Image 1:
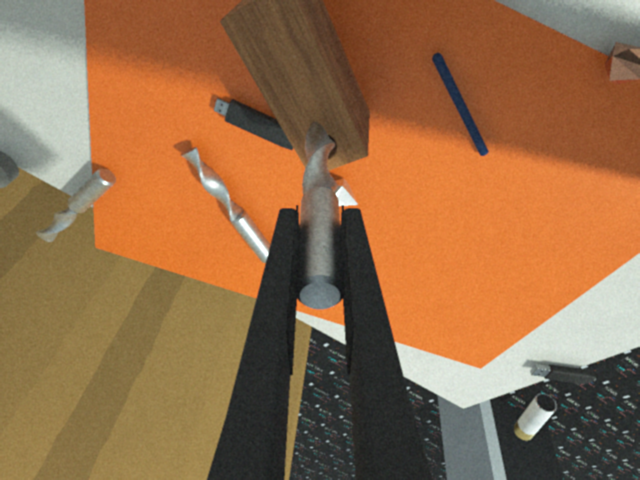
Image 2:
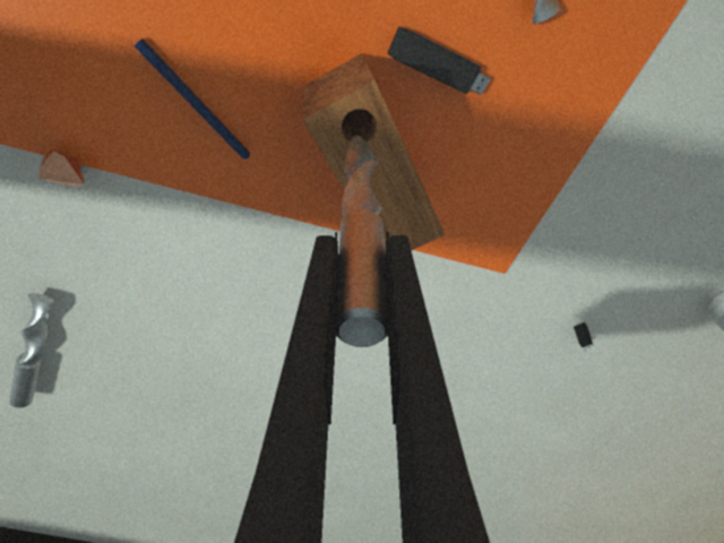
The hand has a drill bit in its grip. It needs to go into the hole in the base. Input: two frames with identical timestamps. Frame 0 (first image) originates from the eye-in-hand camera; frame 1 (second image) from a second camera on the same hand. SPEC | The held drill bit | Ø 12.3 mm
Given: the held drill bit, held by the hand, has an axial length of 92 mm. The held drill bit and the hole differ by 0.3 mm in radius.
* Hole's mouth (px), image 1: [322, 147]
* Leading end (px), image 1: [320, 133]
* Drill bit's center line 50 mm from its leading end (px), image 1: [320, 200]
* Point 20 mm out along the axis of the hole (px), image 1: [317, 172]
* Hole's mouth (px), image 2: [359, 127]
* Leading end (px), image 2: [361, 148]
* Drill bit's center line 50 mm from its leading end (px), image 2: [361, 223]
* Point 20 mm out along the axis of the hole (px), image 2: [365, 147]
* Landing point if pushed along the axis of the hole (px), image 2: [361, 146]
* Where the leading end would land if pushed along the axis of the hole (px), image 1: [320, 131]

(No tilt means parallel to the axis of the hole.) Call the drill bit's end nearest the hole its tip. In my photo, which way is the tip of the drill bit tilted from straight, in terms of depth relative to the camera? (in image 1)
Away from the camera

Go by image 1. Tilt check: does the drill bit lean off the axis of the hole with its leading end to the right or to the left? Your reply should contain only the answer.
Left

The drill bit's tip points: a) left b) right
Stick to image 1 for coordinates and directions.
a

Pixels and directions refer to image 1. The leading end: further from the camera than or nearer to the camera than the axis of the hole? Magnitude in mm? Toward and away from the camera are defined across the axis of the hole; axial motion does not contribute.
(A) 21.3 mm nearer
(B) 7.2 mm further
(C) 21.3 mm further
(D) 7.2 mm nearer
D

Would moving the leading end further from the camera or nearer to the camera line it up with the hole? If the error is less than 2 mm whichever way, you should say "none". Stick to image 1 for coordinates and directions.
Further

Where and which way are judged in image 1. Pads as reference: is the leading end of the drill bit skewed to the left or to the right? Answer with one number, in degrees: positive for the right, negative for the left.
0

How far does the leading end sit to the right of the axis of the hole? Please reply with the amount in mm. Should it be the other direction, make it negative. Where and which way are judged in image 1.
-2.2

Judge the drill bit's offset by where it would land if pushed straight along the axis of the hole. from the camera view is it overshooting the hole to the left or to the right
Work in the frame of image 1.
to the left
